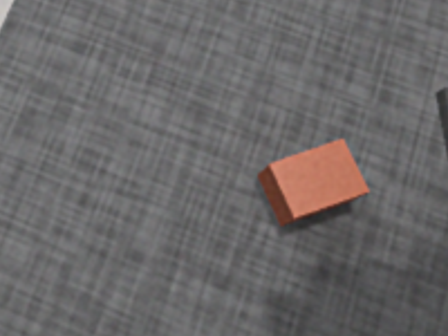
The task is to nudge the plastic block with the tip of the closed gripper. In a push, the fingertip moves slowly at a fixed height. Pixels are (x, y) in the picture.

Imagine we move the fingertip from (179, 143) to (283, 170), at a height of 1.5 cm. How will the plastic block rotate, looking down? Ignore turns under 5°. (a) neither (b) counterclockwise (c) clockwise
a
